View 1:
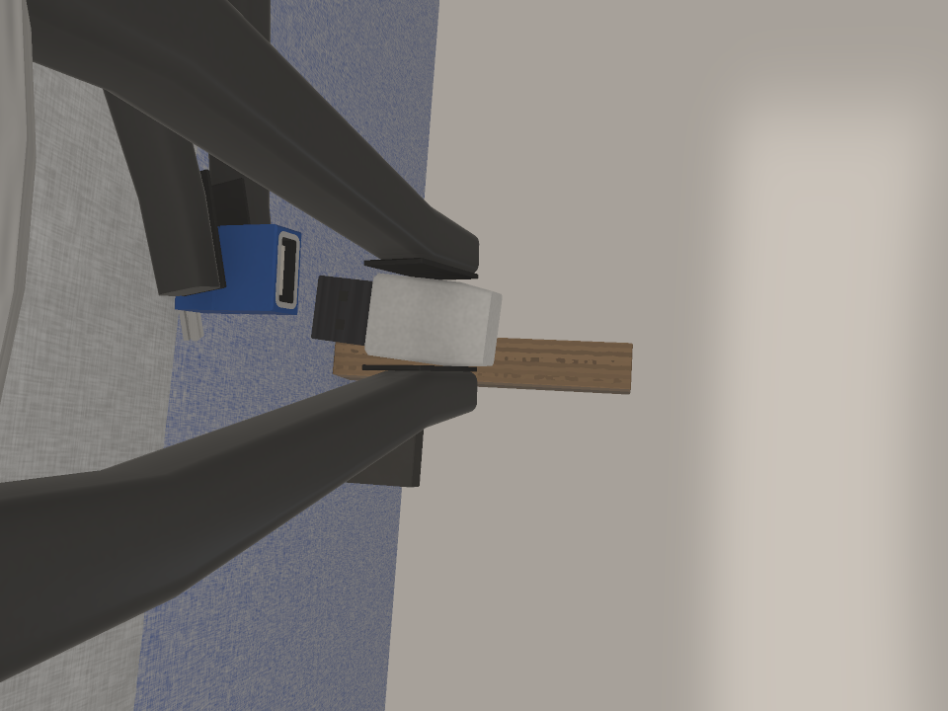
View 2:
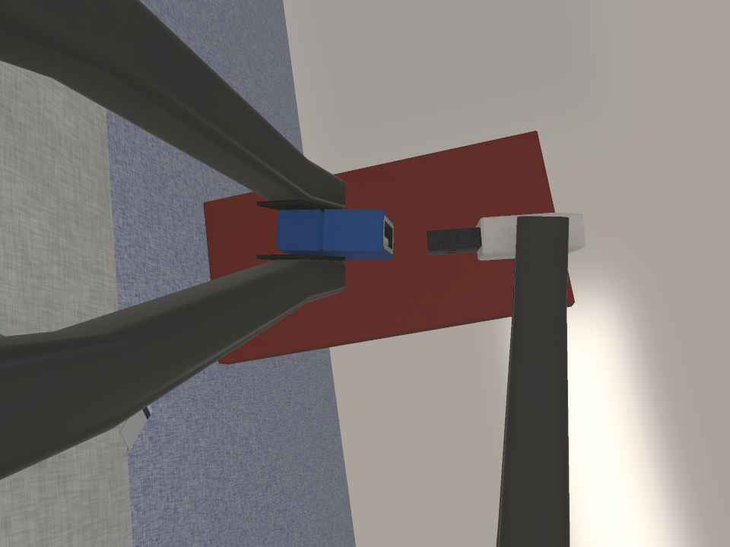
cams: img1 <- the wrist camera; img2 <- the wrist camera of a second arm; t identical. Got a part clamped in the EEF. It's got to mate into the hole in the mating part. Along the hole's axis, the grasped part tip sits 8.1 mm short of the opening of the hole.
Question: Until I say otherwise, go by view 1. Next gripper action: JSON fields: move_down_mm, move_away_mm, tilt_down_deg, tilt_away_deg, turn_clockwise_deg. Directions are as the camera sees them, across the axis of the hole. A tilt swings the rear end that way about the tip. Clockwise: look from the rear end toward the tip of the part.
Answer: {"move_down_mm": -7.0, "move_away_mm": 1.6, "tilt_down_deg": -6, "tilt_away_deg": -4, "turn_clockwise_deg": 1}
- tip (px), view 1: [319, 307]
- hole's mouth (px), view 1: [287, 270]
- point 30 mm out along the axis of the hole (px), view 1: [427, 269]
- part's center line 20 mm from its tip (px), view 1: [417, 319]
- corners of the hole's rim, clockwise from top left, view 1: [282, 236], [296, 240], [293, 303], [278, 301]
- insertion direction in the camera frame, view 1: [-0.93, -0.03, 0.37]
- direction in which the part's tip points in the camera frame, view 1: [-0.95, -0.13, 0.29]
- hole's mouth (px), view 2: [388, 235]
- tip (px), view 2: [427, 243]
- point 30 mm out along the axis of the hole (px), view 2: [525, 236]
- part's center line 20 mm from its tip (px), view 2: [513, 237]
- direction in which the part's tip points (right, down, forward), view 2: [-0.99, 0.06, 0.09]
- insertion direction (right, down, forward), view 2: [-0.98, -0.02, 0.19]
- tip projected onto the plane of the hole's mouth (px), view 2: [393, 243]
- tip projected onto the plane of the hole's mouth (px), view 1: [283, 307]

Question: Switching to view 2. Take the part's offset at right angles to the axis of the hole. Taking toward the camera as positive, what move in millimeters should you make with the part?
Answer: 7.0 mm

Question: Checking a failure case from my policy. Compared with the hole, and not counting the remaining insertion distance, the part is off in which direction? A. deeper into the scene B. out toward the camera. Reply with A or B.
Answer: A
